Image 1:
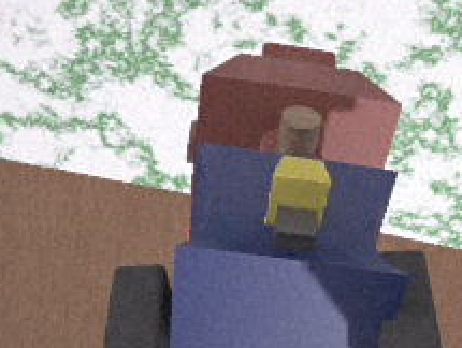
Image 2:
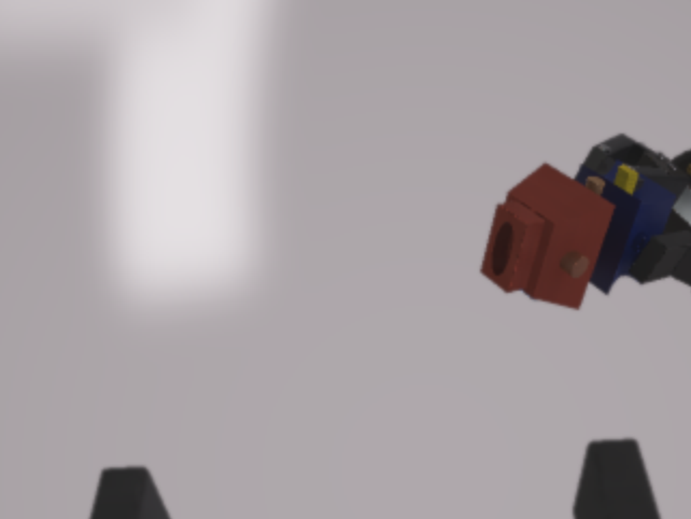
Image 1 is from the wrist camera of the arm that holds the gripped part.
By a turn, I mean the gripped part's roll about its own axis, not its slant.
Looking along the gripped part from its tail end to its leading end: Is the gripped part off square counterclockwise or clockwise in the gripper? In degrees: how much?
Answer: Clockwise, 12°
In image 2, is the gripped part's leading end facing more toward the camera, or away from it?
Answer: Toward
